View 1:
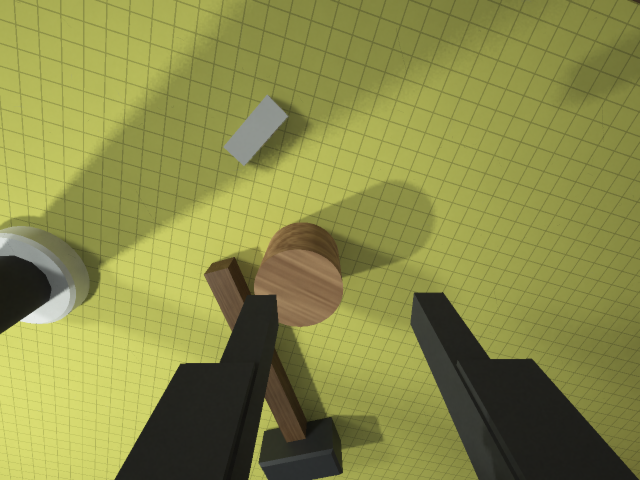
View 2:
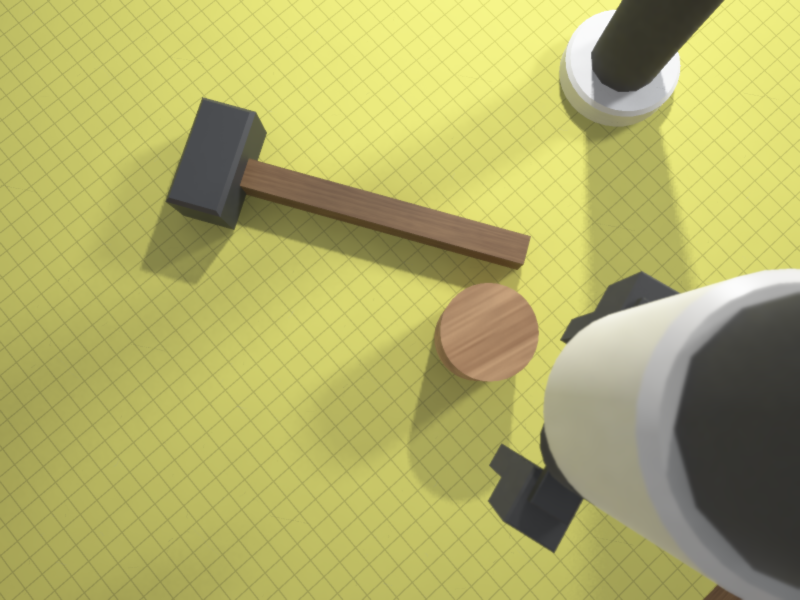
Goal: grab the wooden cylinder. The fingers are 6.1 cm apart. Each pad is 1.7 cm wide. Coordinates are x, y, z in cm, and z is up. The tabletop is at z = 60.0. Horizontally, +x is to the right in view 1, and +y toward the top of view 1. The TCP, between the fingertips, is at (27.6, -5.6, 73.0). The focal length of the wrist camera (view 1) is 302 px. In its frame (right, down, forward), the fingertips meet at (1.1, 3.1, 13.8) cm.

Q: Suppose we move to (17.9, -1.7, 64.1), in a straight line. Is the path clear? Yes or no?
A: Yes
